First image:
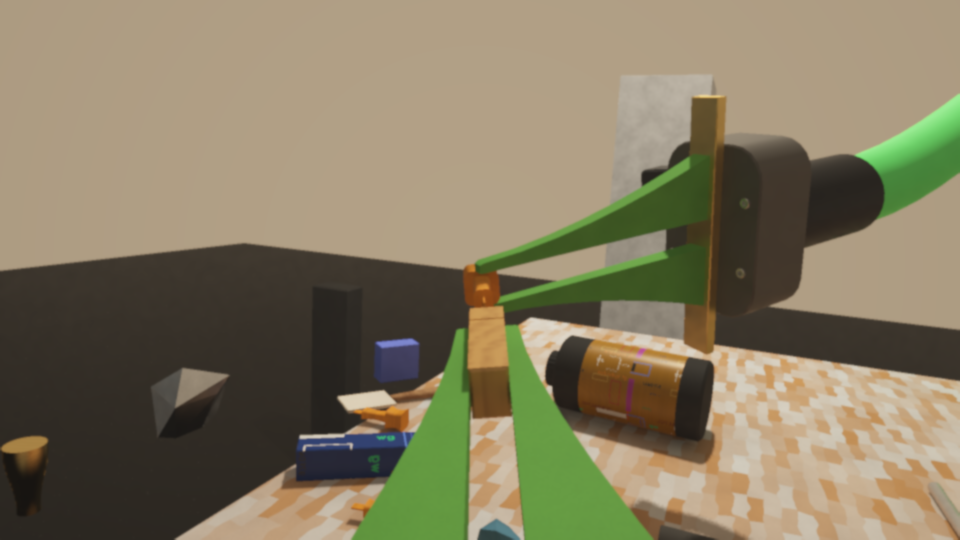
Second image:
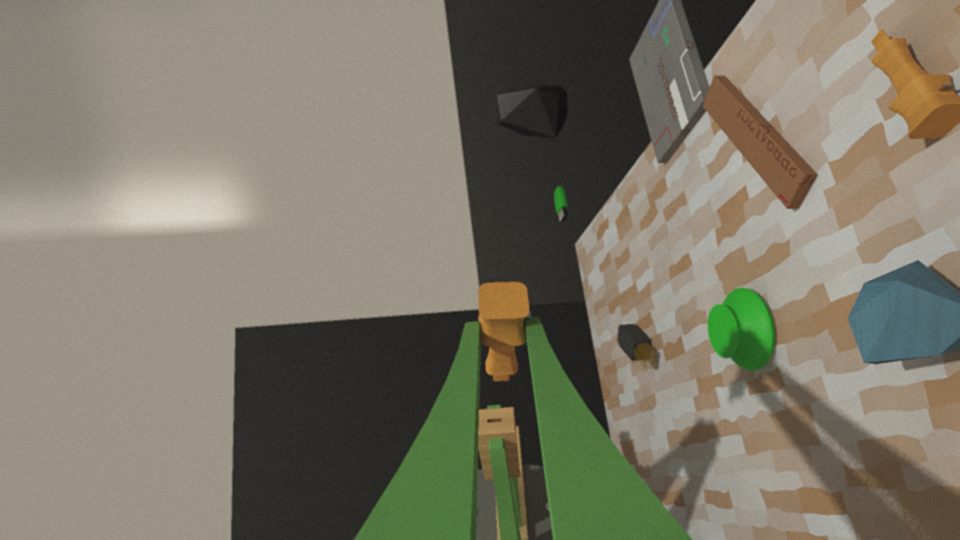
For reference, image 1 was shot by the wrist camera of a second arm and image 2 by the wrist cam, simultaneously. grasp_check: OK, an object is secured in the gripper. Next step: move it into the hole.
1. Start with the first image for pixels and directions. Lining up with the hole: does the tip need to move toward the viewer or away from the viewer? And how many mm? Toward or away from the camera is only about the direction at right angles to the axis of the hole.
4.3 mm toward

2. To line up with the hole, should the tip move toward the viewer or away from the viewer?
toward

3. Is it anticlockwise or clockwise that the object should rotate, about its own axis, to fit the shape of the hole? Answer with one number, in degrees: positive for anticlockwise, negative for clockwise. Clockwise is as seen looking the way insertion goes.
0

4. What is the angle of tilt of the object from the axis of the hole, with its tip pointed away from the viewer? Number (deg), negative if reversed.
-5

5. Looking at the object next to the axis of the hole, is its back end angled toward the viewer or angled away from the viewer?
away

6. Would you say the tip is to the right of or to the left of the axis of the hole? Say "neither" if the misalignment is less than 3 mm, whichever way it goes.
neither

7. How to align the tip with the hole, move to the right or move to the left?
right

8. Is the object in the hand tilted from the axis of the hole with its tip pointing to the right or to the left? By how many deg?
2 degrees right
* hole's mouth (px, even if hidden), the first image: (487, 328)
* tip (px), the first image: (484, 309)
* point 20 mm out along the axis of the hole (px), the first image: (487, 304)
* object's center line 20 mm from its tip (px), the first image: (482, 293)
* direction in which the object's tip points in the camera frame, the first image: [0.03, 0.23, -0.97]
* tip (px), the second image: (501, 379)
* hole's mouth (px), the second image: (494, 420)
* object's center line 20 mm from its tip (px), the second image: (502, 343)
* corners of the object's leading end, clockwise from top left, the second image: (493, 378), (509, 378), (509, 380), (493, 381)
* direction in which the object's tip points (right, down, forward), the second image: [0.01, 0.71, 0.70]
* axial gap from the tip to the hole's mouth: 26.1 mm
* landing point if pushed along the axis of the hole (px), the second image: (506, 416)
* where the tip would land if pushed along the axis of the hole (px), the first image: (485, 340)
